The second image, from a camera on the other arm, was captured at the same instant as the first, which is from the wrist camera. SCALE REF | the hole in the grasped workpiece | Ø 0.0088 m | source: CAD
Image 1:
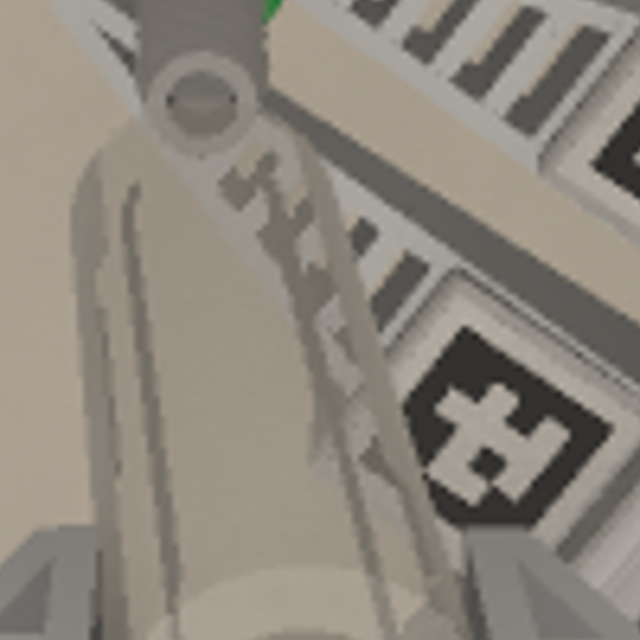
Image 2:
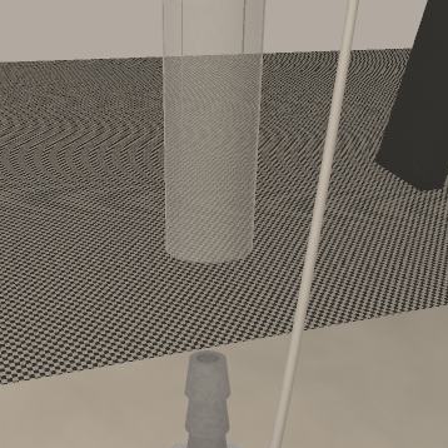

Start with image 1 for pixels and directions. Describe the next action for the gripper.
Swing the grasped workpiece's rear end 4 degrees left and 2 degrees towards the camera, pivoting on its leading end. Then push it straight on.
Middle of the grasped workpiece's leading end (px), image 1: [203, 221]
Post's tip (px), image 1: [202, 104]
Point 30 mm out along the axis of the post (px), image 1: [204, 296]
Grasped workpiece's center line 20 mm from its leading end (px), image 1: [236, 390]
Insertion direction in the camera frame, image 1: [0.10, -0.28, 0.95]
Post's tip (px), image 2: [207, 357]
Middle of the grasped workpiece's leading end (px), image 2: [208, 249]
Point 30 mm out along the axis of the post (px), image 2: [209, 185]
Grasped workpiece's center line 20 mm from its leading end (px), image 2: [211, 121]
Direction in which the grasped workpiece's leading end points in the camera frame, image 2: [0.04, 0.89, 0.45]
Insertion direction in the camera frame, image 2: [0.04, 0.93, 0.38]
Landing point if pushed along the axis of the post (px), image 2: [207, 357]
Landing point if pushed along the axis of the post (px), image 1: [202, 104]
